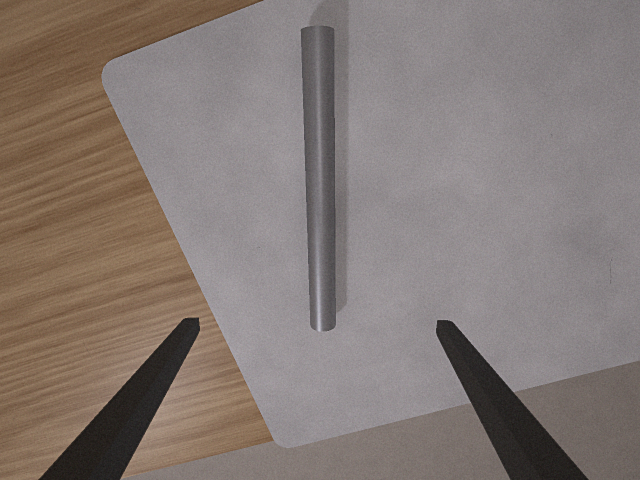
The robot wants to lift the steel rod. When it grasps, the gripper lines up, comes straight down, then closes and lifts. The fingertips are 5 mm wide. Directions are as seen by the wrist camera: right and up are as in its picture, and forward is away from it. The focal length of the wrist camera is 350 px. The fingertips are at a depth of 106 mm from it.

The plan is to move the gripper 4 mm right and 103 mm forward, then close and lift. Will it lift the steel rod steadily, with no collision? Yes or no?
No

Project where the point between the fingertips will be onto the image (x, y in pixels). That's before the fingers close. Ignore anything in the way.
(326, 283)
